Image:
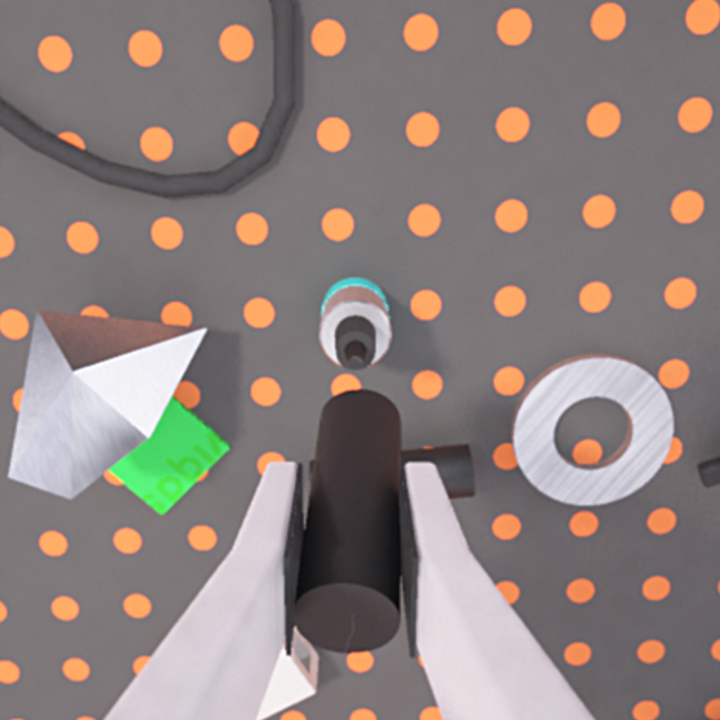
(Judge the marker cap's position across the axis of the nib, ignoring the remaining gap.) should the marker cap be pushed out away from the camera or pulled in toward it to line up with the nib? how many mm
pulled in toward the camera, 4 mm
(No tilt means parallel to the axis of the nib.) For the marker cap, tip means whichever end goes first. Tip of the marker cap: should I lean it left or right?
Left.
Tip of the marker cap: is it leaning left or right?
Right.
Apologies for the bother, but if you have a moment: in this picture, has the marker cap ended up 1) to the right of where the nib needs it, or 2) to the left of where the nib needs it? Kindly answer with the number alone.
1
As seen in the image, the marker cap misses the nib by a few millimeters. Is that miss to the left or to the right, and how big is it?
To the right, 1 mm
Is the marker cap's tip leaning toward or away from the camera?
It's leaning toward the camera.
